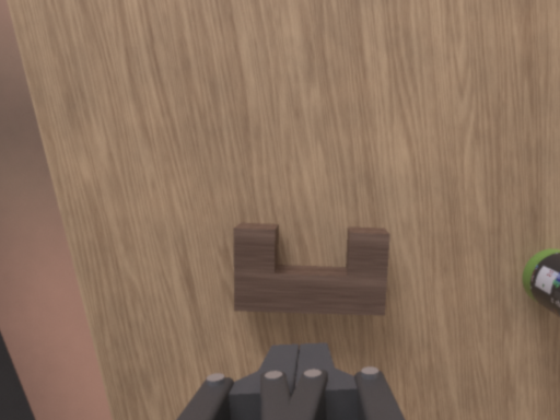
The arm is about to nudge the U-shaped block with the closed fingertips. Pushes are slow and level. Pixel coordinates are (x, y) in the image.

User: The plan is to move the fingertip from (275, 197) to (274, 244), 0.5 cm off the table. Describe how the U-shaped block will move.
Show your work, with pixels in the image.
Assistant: In the image, it goes mostly down.
The center of mass is at (311, 274).
The push's line passes left of the center of mass.
Pushing down, left of the center of mass, turns it counterclockwise.
Answer: It slides, and turns counterclockwise by about 20° (seen from above).
